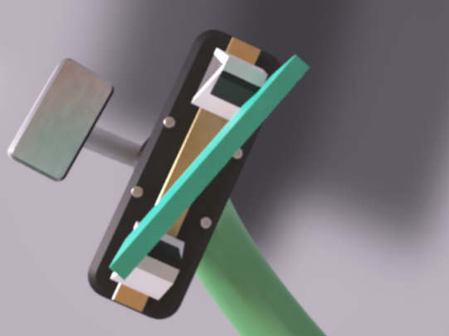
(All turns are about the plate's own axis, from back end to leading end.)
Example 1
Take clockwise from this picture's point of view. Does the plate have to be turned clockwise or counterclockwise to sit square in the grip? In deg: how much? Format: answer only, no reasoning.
Counterclockwise, 17 degrees
